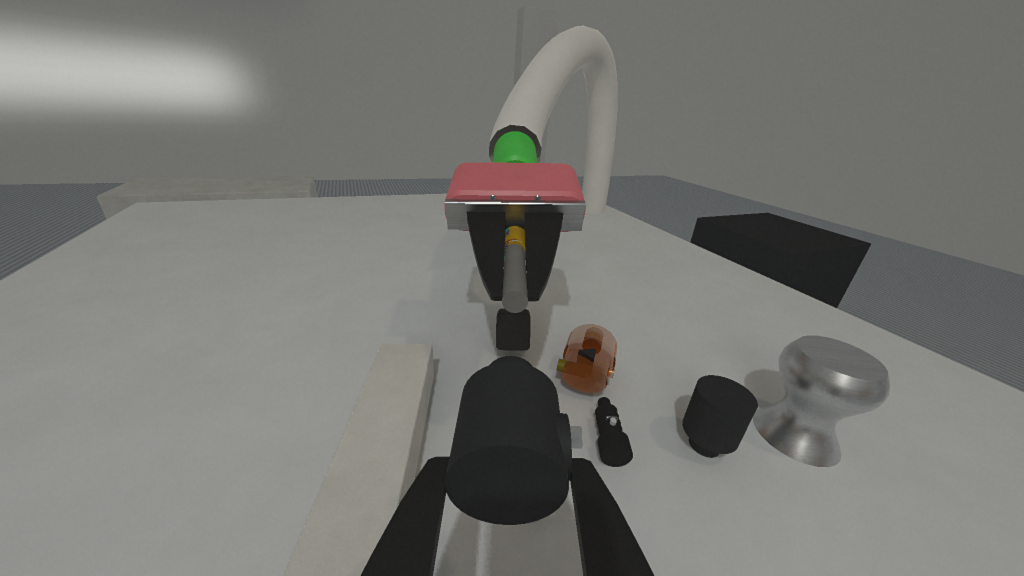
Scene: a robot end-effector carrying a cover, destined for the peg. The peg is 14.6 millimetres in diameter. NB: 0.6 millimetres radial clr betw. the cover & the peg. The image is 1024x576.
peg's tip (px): (515, 302)
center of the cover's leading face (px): (510, 375)
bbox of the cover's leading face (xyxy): [485, 355, 535, 394]
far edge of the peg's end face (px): (515, 312)
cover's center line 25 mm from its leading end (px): (509, 421)
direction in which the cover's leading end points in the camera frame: [0.02, -0.46, 0.89]
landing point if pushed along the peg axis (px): (511, 301)

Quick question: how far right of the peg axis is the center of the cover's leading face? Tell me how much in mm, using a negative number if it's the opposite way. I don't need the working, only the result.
-2.0

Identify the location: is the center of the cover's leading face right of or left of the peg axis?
left

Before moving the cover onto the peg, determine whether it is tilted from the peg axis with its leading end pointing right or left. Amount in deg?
1 degree right

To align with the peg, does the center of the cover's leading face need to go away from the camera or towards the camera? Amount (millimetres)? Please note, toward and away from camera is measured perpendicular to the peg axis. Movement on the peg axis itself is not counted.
0.1 mm away

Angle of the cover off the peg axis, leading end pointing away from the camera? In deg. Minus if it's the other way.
3

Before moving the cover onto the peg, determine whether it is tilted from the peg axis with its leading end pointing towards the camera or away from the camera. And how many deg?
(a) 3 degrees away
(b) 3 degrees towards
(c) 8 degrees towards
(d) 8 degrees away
a
